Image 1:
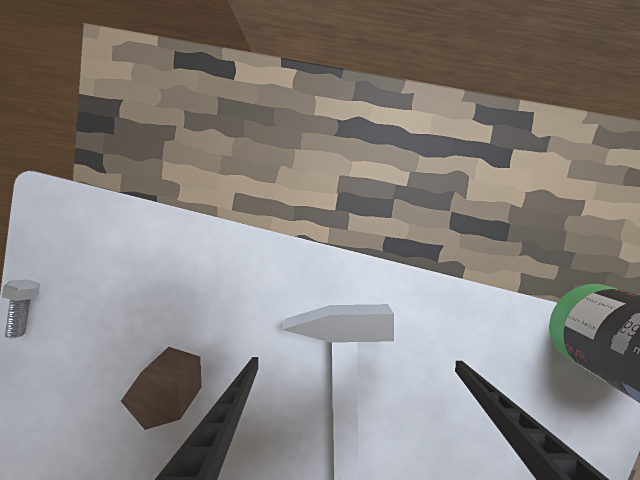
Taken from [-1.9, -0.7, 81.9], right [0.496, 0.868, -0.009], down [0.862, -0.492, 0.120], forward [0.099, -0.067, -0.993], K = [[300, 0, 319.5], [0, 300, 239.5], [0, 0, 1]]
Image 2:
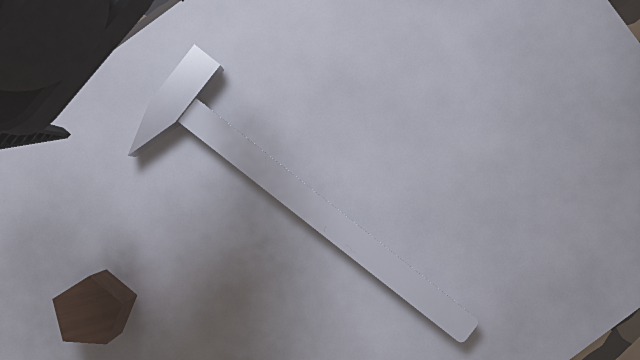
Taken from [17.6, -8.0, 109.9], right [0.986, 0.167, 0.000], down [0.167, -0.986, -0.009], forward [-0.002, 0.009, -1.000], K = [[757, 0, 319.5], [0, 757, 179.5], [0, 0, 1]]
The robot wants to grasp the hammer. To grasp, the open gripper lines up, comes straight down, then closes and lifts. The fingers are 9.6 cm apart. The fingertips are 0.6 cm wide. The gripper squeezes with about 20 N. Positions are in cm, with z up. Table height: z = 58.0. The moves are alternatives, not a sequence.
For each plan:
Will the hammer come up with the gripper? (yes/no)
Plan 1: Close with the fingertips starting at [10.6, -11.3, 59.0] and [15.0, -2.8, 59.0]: yes
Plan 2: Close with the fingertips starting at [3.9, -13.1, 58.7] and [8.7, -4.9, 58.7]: no
